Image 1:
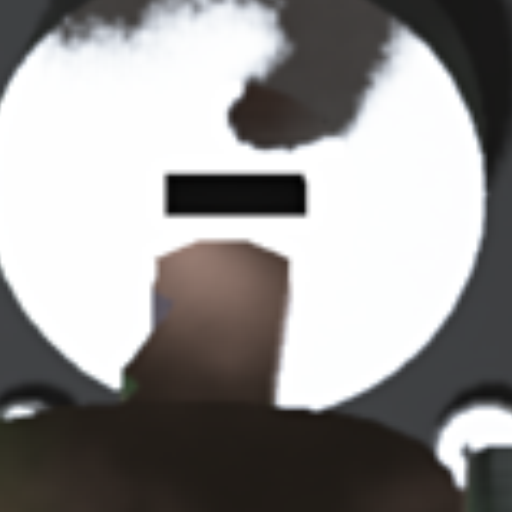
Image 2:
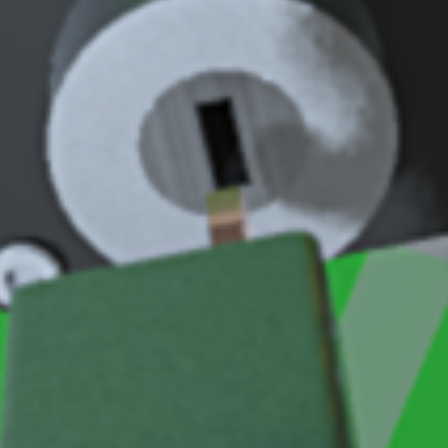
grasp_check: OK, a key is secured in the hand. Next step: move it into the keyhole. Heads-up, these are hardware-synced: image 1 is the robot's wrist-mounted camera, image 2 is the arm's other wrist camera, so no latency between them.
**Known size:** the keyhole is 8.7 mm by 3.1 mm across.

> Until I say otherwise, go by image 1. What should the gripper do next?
It's lined up and straight, so slide it straight in.
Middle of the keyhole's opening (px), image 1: (235, 195)
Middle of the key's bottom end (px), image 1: (223, 257)
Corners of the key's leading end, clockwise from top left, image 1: (201, 236), (245, 236), (246, 279), (202, 279)
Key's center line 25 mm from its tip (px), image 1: (181, 453)
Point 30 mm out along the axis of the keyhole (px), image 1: (188, 412)
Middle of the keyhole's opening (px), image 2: (223, 144)
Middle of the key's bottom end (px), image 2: (229, 209)
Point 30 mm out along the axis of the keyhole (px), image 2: (242, 365)
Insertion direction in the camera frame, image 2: [-0.03, -0.36, 0.93]
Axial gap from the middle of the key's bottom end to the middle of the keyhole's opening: 9.7 mm
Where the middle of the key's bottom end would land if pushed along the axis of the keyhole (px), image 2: (223, 145)
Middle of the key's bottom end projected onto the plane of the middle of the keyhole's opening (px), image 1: (237, 195)

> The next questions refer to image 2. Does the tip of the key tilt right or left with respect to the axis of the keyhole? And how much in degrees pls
0 degrees

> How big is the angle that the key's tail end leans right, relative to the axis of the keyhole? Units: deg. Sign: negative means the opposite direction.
0

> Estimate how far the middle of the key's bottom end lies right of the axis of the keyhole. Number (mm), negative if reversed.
0.0
